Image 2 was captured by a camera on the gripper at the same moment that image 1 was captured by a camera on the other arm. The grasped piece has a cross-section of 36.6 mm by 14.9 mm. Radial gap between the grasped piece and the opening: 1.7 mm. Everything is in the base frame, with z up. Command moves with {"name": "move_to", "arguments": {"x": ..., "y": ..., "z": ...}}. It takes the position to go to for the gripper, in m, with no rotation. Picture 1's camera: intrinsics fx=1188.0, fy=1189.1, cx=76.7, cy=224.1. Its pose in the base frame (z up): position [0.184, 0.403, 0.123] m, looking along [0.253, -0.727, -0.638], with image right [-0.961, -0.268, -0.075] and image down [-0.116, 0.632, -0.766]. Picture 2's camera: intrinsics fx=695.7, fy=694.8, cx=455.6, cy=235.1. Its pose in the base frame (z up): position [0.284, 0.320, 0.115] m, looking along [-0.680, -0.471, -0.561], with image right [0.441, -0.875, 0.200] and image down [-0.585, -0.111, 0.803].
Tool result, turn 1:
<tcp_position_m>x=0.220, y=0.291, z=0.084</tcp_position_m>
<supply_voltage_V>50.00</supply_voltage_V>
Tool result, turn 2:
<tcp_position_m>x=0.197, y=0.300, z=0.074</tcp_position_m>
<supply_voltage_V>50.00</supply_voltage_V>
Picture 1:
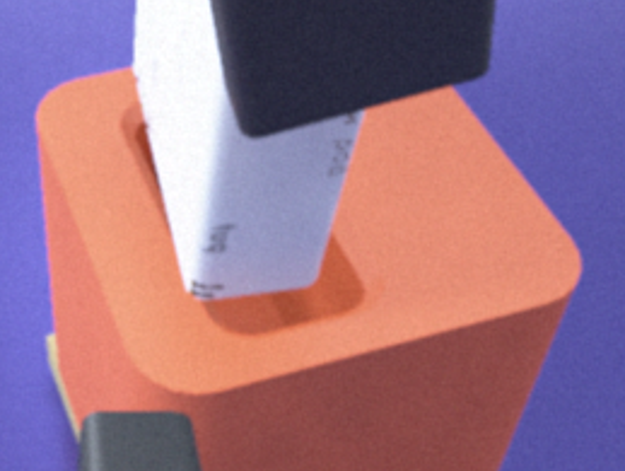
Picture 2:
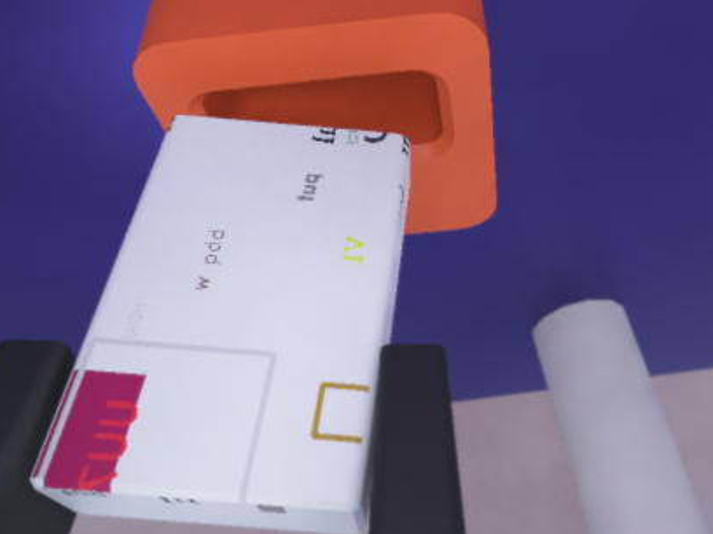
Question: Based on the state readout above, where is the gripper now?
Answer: x=0.197, y=0.300, z=0.074
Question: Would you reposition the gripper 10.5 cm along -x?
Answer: {"name": "move_to", "arguments": {"x": 0.092, "y": 0.300, "z": 0.074}}
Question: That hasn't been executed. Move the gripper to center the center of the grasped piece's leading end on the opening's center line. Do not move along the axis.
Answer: {"name": "move_to", "arguments": {"x": 0.194, "y": 0.294, "z": 0.074}}
